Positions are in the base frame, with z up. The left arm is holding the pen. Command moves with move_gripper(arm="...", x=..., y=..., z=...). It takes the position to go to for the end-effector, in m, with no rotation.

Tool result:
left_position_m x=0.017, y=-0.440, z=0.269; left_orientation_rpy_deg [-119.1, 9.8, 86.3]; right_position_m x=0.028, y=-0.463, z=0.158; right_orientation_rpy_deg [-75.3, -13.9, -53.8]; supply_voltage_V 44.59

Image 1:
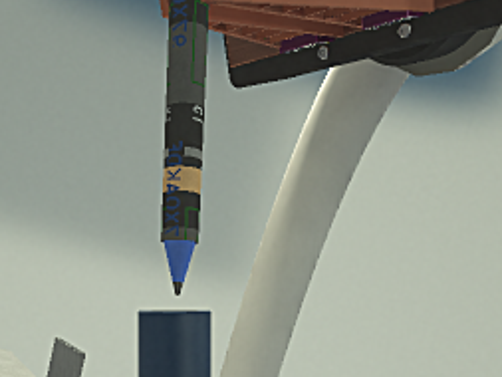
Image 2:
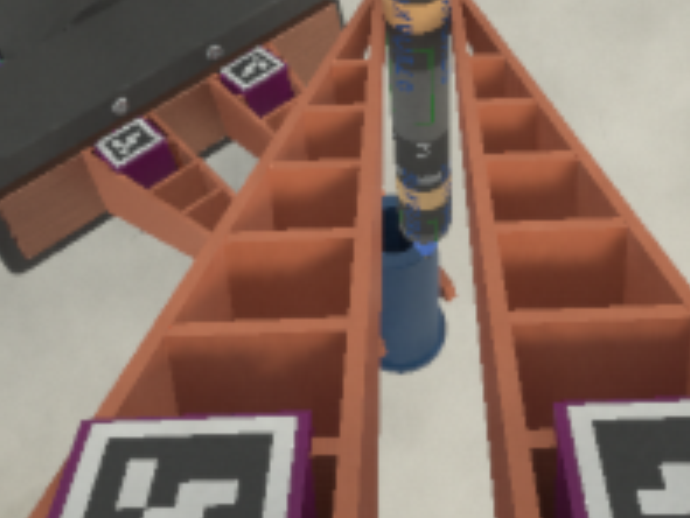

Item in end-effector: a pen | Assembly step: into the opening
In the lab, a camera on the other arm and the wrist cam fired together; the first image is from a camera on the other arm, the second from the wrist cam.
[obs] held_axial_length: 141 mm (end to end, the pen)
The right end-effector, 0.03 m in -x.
move_gripper(arm="right", x=-0.002, y=-0.463, z=0.158)
